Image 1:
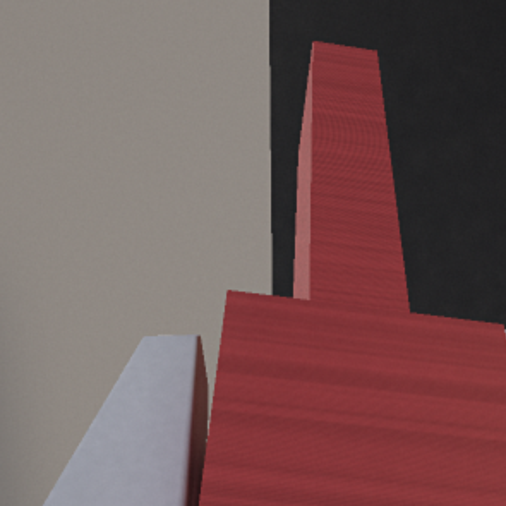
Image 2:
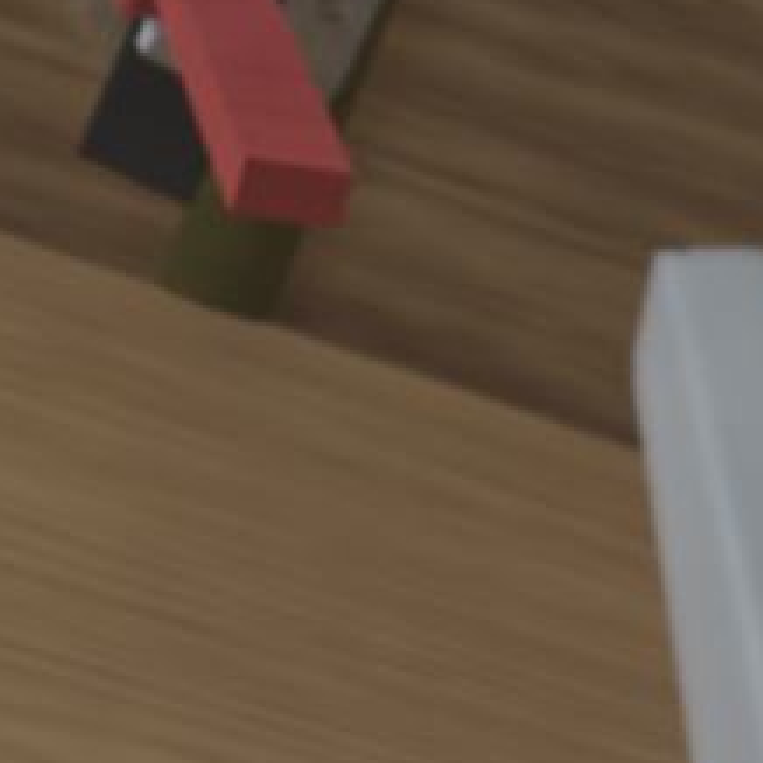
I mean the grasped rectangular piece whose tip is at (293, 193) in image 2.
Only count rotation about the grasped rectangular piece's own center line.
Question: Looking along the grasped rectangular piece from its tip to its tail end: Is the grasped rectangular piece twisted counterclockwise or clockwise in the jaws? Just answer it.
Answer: Counterclockwise
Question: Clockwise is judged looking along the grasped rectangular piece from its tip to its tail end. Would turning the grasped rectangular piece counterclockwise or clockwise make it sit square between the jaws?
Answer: Clockwise
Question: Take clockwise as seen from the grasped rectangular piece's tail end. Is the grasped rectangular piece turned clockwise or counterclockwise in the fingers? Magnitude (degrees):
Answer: Clockwise, 9°
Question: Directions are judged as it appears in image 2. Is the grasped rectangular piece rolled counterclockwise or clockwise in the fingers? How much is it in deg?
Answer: Counterclockwise, 9°
